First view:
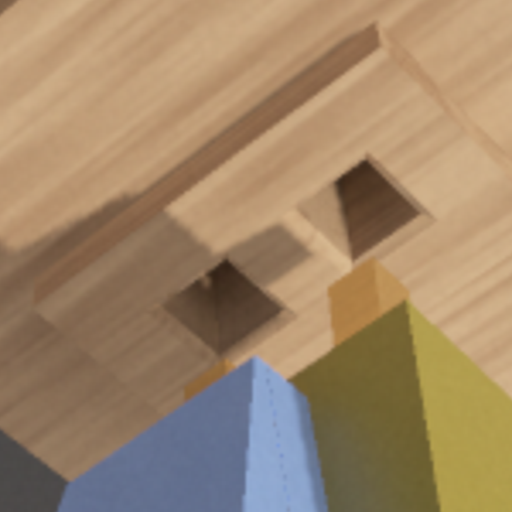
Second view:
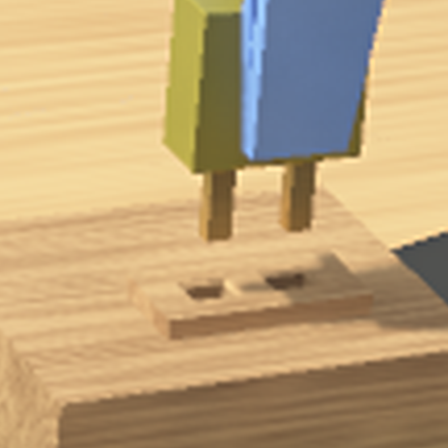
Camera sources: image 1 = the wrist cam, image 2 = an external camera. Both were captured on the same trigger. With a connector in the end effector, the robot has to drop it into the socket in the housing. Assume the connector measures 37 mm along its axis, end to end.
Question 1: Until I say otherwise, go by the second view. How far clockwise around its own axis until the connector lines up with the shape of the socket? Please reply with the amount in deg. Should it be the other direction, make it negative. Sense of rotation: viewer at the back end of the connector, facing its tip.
0

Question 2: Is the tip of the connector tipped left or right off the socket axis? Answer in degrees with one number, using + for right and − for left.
0

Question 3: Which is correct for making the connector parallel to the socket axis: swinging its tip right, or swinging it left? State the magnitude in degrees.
0°

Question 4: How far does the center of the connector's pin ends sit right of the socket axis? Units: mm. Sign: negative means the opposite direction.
0.0

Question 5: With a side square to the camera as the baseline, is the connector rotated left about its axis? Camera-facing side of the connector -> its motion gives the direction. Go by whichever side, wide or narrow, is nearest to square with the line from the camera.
No

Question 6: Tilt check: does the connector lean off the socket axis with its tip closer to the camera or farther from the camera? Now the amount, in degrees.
0°
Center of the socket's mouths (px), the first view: (289, 266)
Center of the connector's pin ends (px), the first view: (294, 339)
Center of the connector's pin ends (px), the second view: (254, 231)
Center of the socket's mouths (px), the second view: (250, 283)
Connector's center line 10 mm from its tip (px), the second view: (260, 167)
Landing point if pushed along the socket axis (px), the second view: (250, 285)
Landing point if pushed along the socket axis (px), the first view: (287, 261)
